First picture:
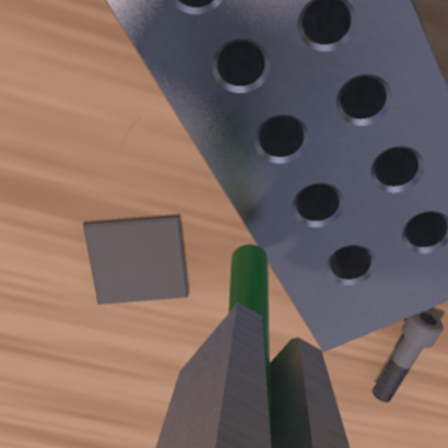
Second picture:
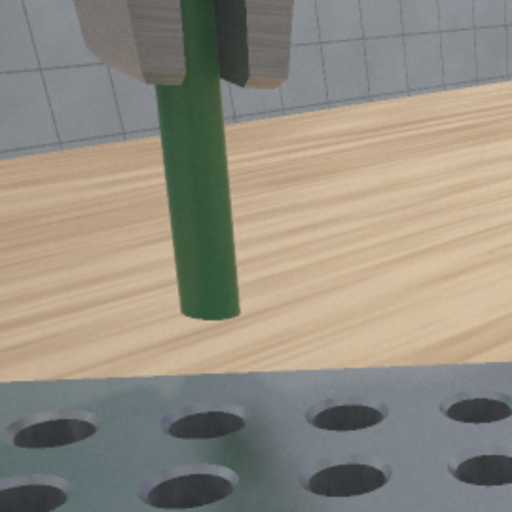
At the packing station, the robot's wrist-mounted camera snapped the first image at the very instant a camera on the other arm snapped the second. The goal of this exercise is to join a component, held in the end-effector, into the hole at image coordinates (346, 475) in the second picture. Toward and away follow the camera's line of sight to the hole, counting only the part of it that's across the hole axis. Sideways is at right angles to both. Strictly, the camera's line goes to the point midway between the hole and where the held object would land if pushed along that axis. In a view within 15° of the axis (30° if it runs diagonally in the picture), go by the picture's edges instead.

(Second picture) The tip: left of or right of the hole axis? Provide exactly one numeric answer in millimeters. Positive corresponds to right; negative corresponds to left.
-12.8
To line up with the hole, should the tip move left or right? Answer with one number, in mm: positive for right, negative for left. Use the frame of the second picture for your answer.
12.8
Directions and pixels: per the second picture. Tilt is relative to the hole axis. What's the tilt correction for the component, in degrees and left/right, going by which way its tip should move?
5.1° right
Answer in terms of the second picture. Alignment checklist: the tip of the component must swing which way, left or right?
right
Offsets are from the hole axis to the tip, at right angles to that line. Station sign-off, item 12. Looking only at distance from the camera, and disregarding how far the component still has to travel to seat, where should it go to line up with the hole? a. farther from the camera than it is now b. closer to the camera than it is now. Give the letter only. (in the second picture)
b
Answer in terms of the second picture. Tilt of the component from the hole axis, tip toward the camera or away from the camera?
toward
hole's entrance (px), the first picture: (364, 100)
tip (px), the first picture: (249, 260)
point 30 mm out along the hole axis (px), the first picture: (396, 179)
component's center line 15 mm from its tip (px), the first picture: (249, 303)
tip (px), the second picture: (210, 311)
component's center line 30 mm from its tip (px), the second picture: (187, 83)
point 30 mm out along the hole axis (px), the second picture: (311, 236)
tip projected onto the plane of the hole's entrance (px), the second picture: (223, 370)
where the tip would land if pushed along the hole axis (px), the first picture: (246, 235)
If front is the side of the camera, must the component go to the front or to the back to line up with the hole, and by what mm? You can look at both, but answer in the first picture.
To the front, 24.6 mm.
